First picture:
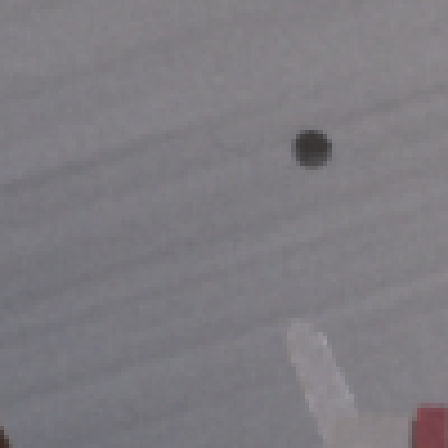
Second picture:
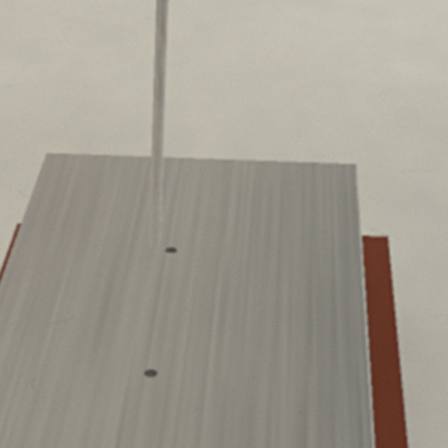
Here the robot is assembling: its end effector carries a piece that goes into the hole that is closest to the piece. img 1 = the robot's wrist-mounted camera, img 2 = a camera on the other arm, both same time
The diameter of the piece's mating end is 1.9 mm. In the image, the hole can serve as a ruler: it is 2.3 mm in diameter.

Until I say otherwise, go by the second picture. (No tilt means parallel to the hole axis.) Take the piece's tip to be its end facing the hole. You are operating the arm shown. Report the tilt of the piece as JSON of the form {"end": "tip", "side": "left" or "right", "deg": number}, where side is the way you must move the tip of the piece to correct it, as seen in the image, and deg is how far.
{"end": "tip", "side": "right", "deg": 2}

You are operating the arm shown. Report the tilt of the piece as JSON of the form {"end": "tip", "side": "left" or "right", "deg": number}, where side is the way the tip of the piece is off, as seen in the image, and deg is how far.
{"end": "tip", "side": "left", "deg": 2}

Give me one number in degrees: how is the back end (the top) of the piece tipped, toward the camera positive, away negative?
-12°
